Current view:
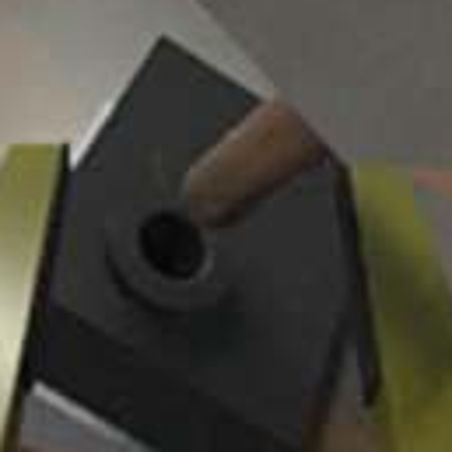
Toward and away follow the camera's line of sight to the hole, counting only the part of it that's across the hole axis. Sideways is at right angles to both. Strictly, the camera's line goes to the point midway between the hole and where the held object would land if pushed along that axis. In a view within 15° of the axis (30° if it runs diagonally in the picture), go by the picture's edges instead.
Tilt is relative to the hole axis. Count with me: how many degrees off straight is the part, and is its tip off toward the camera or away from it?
13.1 degrees, away from the camera.
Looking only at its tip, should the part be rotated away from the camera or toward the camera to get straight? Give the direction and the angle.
Toward the camera, 13.1°
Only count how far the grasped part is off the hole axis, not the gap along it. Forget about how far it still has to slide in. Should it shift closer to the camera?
No
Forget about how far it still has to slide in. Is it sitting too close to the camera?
Yes
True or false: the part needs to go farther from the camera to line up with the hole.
True
